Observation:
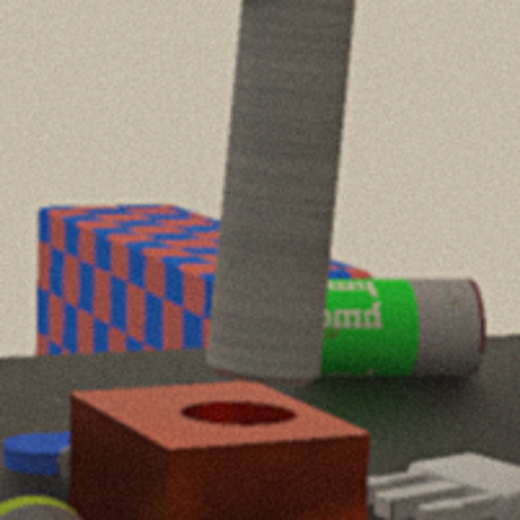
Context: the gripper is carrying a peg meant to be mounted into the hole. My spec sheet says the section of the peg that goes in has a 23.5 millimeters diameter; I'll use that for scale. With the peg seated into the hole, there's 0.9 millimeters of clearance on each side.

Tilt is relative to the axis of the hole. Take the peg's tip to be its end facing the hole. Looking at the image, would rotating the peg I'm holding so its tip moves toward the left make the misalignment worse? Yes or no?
Yes
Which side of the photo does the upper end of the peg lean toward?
The right.
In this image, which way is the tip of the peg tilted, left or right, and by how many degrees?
Left, 4.0 degrees
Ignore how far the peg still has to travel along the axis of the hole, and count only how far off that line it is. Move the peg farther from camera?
Yes
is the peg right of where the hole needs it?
yes
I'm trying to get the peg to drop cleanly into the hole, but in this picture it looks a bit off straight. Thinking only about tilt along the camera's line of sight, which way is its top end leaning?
Away from the camera
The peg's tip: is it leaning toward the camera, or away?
toward
